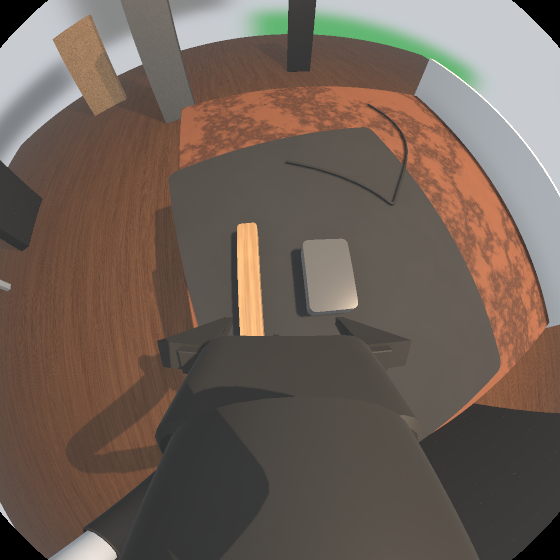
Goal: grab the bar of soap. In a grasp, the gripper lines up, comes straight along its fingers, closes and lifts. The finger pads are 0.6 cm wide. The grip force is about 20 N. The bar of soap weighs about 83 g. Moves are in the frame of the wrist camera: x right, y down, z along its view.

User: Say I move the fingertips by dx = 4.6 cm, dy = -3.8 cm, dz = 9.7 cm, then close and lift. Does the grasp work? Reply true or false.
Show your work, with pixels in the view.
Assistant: Open fingertips: (289, 273) and (353, 273)
Their height above the table: 0.7 cm
Way in: clear.
The fingers overlap it by 2.2 cm from their tips.
Width at the pads: 5.2 cm
Once gripped, the pads press on it head-on.
Weight: about 83 g
Center of mass: (328, 276)
The pads can hold that.
Answer: true

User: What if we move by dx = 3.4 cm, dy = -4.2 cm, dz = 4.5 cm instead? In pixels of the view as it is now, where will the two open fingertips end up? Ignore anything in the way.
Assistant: (279, 267) and (359, 268)

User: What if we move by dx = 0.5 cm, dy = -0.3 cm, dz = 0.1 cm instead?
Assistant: (239, 316) and (341, 316)
